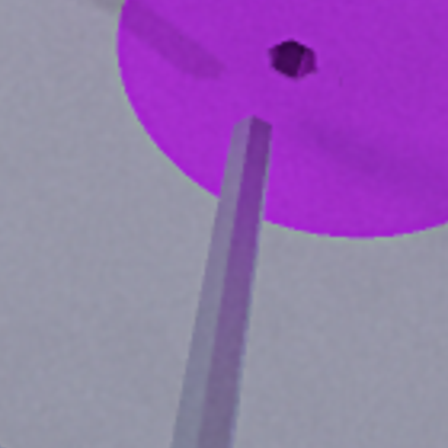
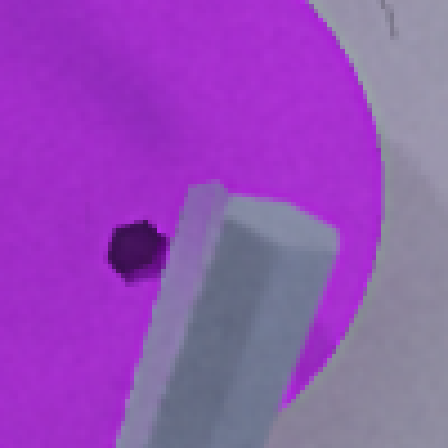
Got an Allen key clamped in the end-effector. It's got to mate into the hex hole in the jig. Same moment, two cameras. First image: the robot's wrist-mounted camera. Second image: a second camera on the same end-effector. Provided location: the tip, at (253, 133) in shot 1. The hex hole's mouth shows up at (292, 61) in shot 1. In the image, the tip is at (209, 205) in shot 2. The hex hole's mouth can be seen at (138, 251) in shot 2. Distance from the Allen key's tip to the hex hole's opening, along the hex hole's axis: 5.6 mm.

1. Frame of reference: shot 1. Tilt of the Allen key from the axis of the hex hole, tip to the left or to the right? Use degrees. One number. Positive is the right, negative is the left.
-4

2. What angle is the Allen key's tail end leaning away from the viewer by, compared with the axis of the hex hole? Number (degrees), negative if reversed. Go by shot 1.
-18

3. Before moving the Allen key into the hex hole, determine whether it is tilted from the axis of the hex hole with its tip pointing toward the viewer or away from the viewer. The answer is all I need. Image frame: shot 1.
away

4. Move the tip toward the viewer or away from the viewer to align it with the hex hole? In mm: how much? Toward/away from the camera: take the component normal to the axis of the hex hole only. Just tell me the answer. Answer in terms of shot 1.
toward, 6 mm

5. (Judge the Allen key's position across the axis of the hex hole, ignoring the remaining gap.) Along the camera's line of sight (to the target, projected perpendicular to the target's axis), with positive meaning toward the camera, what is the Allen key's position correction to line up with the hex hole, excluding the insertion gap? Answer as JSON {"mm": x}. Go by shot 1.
{"mm": 6}

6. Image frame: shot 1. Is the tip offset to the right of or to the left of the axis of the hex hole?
left

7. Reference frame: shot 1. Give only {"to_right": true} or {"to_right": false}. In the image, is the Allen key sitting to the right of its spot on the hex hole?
{"to_right": false}
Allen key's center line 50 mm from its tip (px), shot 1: (205, 428)
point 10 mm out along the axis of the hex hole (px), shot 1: (273, 123)
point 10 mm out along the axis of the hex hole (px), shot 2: (154, 268)
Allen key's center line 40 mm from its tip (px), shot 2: (159, 417)
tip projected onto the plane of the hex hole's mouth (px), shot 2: (197, 198)
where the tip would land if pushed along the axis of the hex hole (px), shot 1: (264, 99)

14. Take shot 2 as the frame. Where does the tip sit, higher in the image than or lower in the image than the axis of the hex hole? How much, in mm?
higher, 4 mm

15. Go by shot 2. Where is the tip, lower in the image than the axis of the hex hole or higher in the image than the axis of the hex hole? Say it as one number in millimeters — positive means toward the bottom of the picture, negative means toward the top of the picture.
-4
